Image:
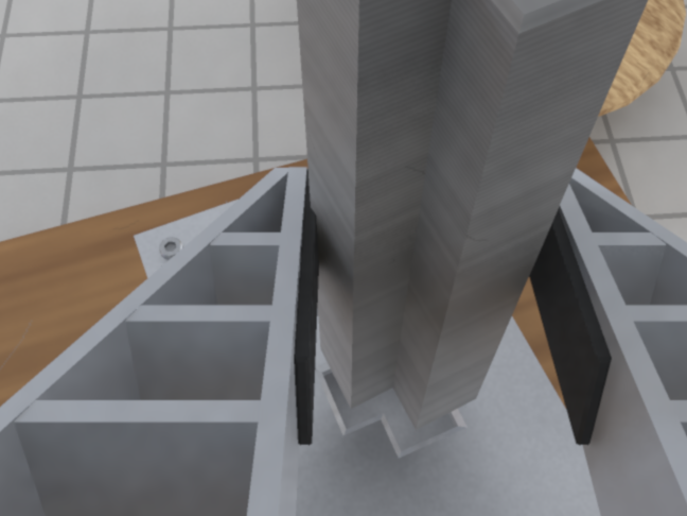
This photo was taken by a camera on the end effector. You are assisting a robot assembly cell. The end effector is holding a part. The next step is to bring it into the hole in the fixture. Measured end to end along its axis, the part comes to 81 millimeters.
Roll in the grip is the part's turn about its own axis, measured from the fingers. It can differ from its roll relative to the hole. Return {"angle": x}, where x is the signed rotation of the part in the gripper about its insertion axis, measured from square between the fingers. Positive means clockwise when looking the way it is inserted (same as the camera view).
{"angle": -26.7}

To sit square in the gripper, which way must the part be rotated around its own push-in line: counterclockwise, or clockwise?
It must be rotated clockwise, by 26.7 degrees.

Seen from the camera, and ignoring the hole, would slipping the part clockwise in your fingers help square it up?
Yes

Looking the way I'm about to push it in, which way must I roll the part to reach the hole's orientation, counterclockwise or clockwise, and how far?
Clockwise, 3.3°.

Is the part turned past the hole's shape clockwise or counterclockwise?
counterclockwise

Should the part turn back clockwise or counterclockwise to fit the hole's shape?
clockwise

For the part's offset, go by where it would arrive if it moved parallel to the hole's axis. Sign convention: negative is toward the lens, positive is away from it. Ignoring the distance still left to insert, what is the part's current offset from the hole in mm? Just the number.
-2.9

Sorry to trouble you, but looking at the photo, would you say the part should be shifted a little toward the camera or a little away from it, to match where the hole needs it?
away
